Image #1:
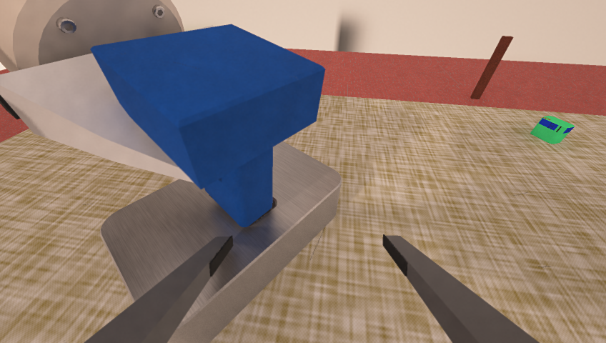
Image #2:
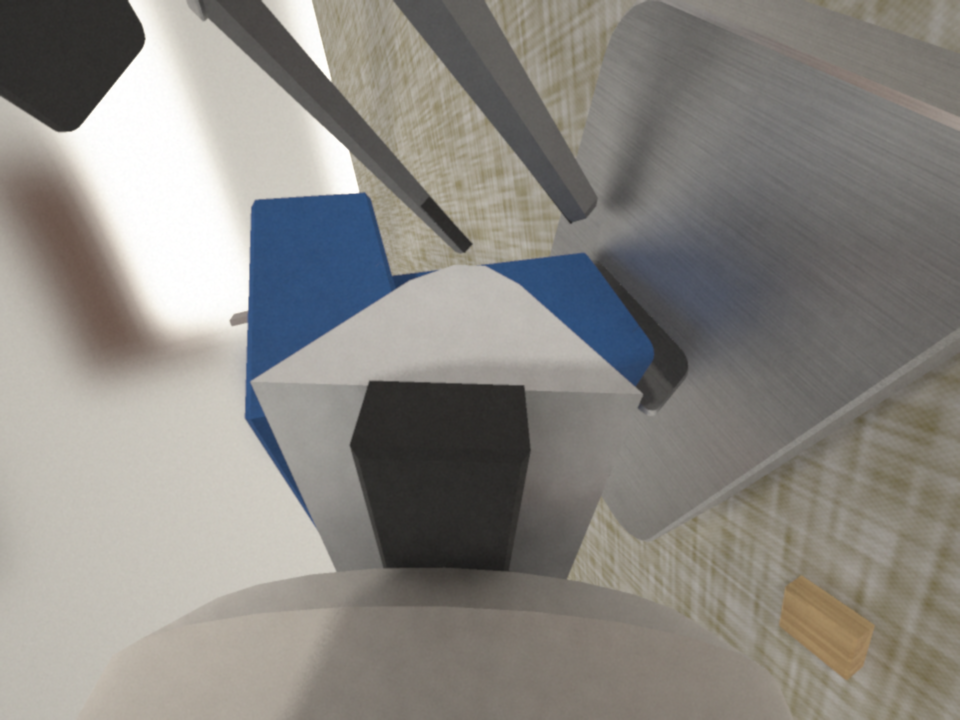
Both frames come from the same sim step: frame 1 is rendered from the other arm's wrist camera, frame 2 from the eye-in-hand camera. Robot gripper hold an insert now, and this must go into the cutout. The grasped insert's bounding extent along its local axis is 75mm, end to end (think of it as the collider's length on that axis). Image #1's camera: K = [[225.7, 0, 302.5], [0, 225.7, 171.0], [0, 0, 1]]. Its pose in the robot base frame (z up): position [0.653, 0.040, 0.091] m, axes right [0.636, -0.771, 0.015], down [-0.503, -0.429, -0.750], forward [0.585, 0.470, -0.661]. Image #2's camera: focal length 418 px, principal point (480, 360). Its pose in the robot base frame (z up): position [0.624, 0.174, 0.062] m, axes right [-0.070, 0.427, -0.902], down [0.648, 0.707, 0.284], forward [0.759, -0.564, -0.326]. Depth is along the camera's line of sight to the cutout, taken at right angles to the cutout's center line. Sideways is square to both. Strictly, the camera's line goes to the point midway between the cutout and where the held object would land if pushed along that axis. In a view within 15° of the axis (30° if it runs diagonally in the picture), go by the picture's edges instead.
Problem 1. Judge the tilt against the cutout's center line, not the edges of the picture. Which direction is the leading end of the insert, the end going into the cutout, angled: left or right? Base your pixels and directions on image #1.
left
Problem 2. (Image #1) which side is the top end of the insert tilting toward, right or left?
right
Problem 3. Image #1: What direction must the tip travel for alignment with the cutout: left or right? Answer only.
Right
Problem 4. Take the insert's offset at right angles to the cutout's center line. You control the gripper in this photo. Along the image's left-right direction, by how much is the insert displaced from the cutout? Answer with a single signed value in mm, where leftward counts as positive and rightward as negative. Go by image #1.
+1.9 mm
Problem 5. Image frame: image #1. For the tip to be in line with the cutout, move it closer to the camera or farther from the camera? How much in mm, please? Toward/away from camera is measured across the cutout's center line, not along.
4.2 mm farther
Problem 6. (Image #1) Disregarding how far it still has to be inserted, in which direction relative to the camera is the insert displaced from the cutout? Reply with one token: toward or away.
toward
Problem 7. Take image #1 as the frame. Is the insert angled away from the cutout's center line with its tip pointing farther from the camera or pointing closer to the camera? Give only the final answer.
Farther
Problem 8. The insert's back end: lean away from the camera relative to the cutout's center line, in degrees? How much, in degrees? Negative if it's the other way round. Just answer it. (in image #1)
-7.3
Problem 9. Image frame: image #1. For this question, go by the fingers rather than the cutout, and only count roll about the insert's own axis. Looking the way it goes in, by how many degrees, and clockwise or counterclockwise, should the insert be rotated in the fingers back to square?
It should be rotated 10.8° counterclockwise back to square.
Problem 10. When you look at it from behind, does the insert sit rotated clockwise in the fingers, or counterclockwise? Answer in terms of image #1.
clockwise
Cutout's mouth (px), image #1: (242, 196)
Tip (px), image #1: (238, 196)
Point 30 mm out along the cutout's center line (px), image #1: (232, 156)
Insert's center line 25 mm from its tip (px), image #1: (232, 165)
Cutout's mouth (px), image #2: (619, 336)
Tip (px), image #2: (601, 325)
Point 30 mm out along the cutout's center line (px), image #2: (519, 370)
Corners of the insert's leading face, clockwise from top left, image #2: (581, 247), (658, 352), (621, 407), (561, 306)
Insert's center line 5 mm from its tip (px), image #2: (583, 328)
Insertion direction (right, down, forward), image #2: [0.90, -0.28, 0.33]
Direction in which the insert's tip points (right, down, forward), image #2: [0.95, -0.17, 0.26]
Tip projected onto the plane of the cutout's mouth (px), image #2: (617, 320)
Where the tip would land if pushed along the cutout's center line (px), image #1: (240, 202)
